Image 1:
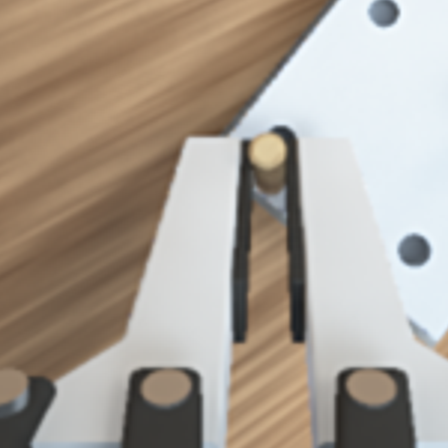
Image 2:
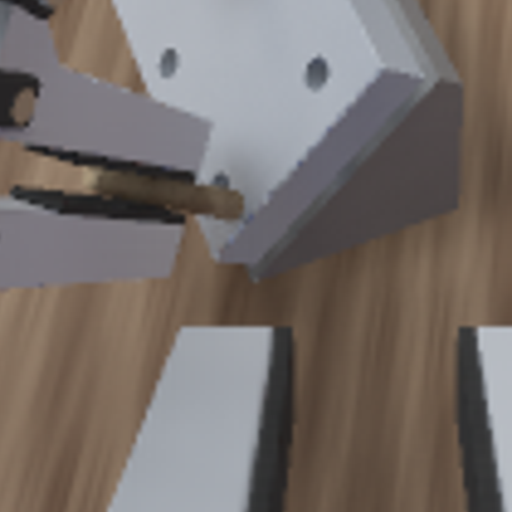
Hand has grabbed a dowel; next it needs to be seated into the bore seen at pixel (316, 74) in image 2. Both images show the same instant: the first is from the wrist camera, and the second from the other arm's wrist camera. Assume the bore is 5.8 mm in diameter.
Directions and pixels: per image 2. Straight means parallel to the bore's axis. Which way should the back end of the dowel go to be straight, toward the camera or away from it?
Toward the camera, by 11°.
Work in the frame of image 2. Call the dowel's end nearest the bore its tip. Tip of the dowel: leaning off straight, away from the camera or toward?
Toward
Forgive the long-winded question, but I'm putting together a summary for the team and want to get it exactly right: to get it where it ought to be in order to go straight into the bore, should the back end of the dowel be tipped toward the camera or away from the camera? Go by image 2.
Toward
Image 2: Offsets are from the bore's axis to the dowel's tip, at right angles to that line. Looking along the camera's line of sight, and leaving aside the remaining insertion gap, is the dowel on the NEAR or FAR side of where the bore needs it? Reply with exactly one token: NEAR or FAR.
FAR
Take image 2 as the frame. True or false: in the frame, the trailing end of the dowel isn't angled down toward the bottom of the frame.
True
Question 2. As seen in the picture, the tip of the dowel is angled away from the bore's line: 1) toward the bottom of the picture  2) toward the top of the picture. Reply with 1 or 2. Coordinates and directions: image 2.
1
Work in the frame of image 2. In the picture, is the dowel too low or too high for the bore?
It's too low in the picture.
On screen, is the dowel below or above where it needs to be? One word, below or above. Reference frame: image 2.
below
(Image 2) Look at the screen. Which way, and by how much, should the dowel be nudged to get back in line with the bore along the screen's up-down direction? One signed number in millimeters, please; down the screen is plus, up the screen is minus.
-24.1 mm
